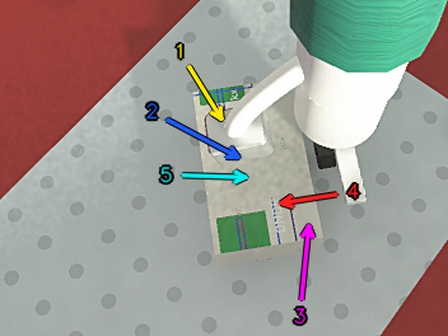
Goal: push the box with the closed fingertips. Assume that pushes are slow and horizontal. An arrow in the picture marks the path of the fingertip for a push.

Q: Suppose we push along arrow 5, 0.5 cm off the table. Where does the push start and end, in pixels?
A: From [183, 175] to [245, 177]

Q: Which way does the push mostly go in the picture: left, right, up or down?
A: right

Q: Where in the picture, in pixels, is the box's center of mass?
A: [254, 170]

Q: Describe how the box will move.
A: It slides along with almost no turn.
